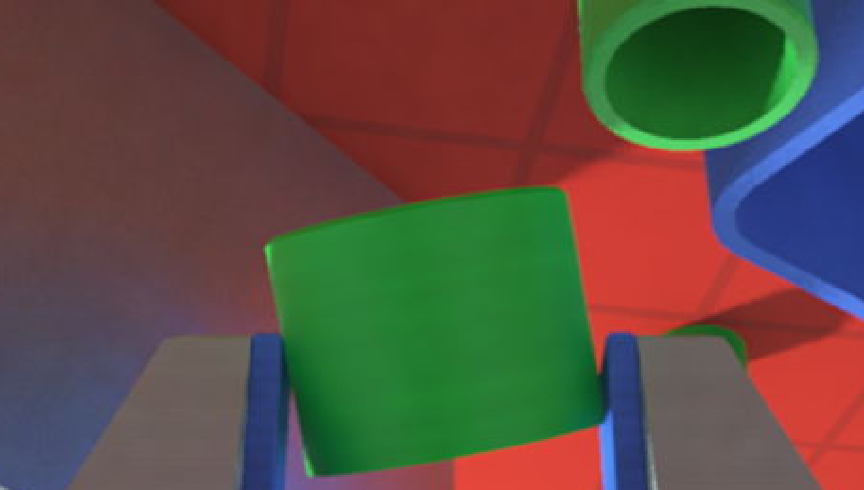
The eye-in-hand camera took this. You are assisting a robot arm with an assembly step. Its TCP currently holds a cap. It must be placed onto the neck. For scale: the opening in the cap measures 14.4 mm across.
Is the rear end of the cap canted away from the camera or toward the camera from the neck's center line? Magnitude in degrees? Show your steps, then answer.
If it were straight, the cap would be seen about 52° from end-on
It's seen about 85° from end-on
Its rear end leans 85 - 52 = 33° away from the camera, so its leading end points toward the camera
Answer: Away, 33°
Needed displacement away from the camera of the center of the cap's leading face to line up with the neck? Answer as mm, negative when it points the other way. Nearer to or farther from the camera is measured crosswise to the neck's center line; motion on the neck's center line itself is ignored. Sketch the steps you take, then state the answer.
Leading end at (415, 216), neck at (699, 76)
Gap along the axis ≈ 6.5 mm
Pushed straight on, it lands at (416, 126)
Its miss has a component of 30.6 px away from the camera
Scale that way ≈ 12.23 px/mm
Offset = 30.6 / 12.23 = 2.5 mm
Answer: -2.5
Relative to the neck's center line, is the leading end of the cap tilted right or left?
Left
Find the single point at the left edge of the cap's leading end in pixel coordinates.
(267, 245)
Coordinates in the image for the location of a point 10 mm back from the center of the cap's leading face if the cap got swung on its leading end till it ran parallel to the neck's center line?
(413, 370)
